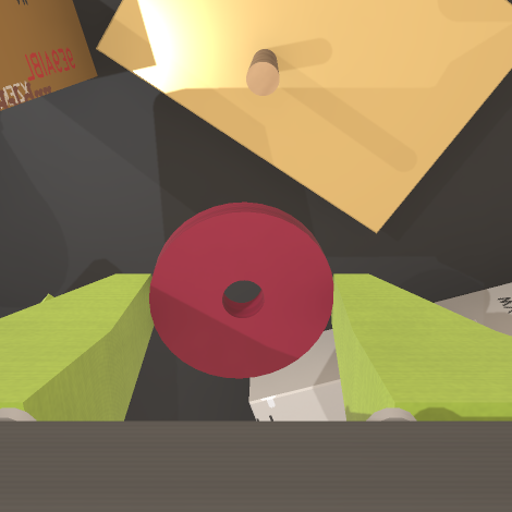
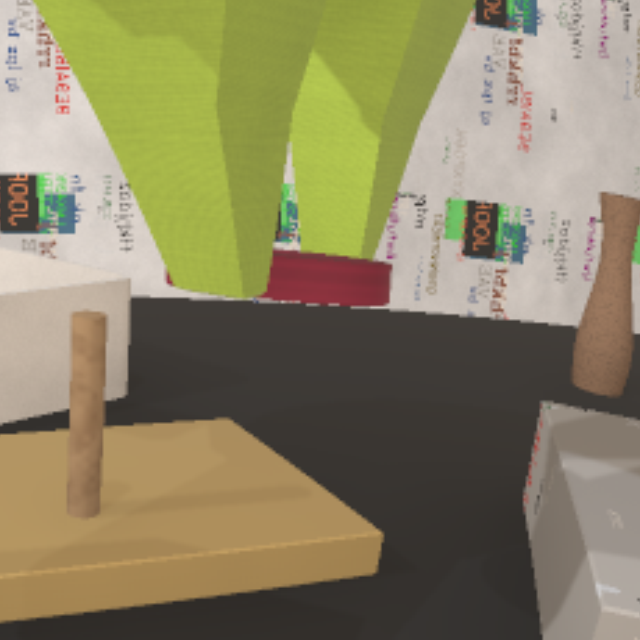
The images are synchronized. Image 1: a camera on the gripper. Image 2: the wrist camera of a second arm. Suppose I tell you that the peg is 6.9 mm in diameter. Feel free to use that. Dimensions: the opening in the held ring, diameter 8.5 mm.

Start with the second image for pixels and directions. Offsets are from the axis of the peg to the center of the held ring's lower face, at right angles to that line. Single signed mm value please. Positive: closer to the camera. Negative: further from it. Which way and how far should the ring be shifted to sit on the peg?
-25.4
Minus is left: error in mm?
33.2 mm
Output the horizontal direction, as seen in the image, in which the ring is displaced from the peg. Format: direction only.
right
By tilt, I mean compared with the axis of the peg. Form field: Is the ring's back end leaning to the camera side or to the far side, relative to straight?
The back end leans 6° to the far side.
